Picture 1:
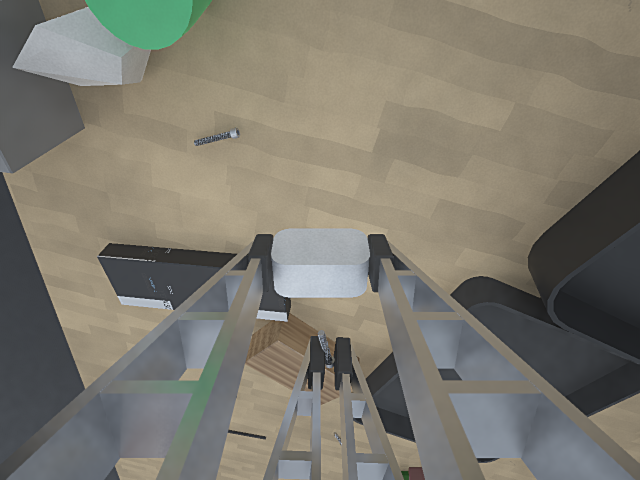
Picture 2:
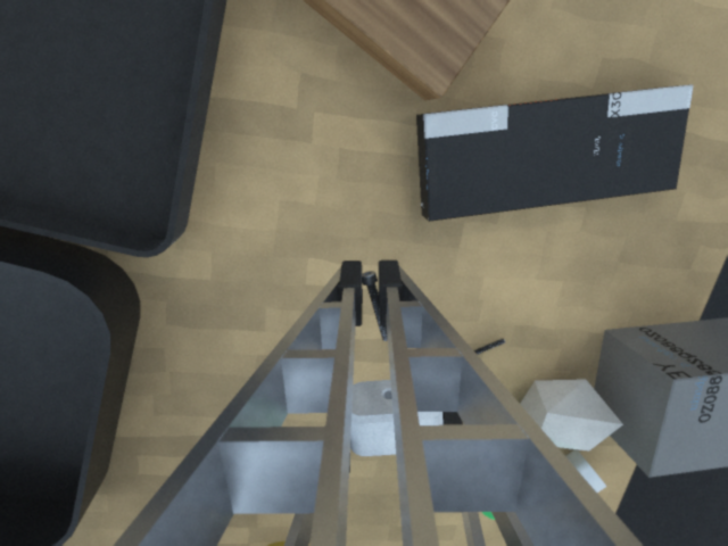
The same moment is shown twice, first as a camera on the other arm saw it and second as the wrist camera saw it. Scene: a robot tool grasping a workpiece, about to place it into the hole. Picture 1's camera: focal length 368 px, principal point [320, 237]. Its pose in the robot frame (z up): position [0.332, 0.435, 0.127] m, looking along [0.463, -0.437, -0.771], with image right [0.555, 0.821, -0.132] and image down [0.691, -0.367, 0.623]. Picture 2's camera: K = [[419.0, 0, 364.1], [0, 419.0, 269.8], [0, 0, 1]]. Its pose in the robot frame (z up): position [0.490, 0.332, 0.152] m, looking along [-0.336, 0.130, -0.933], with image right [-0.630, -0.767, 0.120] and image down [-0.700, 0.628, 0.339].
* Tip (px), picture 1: [321, 332]
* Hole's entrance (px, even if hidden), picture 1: [322, 278]
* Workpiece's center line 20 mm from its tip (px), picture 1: [329, 360]
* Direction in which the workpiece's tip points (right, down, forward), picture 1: [-0.18, -0.76, -0.63]
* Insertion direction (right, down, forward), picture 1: [0.00, -0.81, -0.58]
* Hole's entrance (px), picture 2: [389, 393]
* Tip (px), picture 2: [386, 338]
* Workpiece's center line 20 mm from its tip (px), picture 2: [369, 281]
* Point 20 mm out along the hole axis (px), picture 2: [385, 344]
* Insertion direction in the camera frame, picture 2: [0.09, 0.91, 0.40]
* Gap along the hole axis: 25.2 mm
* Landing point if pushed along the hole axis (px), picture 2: [392, 402]
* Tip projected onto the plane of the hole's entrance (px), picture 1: [321, 286]
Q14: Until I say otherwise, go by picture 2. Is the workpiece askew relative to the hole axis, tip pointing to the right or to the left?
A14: Right
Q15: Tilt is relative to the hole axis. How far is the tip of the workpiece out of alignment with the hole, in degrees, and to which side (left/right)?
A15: 10 degrees, right
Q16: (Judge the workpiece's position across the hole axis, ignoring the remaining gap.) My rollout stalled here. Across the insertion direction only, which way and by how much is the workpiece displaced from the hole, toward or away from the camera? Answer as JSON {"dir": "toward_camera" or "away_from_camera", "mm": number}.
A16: {"dir": "toward_camera", "mm": 4.4}
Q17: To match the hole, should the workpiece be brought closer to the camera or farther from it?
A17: Farther
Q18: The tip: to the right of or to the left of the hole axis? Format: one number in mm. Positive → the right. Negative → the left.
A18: 0.6
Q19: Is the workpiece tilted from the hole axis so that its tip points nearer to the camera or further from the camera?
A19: Nearer
